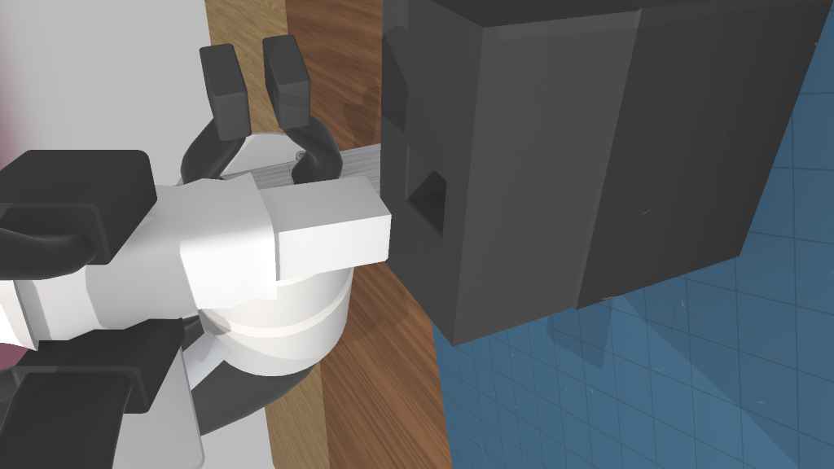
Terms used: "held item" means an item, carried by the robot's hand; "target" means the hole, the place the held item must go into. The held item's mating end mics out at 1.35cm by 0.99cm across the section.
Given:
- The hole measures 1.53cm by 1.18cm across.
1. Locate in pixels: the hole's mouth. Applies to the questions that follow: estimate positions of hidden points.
(424, 191)
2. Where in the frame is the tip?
(377, 217)
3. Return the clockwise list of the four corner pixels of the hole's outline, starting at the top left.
(407, 148), (445, 182), (441, 236), (405, 199)
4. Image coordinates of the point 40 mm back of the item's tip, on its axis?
(143, 254)
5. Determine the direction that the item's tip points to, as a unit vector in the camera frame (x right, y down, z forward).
[0.92, -0.16, 0.37]
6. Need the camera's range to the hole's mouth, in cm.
13.3 cm
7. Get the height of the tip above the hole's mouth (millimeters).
12.5 mm
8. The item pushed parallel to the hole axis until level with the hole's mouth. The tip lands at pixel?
(437, 203)
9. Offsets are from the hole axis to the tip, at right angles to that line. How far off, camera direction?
4.6 mm too close to the camera.
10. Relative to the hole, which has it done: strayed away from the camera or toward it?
toward
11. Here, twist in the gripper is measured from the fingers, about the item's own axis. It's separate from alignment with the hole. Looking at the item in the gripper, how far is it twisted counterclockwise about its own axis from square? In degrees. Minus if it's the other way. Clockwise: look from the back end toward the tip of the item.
-8
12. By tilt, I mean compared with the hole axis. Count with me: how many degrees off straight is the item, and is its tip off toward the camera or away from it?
3 degrees, toward the camera.
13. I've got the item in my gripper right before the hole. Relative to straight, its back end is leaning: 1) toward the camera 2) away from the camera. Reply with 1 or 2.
2
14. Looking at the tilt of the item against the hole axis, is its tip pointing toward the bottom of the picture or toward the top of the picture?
Down
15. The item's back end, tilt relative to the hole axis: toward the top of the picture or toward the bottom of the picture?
Up
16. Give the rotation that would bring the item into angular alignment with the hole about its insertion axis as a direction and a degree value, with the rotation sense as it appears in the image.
anticlockwise 3 deg
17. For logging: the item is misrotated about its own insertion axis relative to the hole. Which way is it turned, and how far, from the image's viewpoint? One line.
clockwise 3 degrees
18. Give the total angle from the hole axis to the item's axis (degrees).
4 degrees
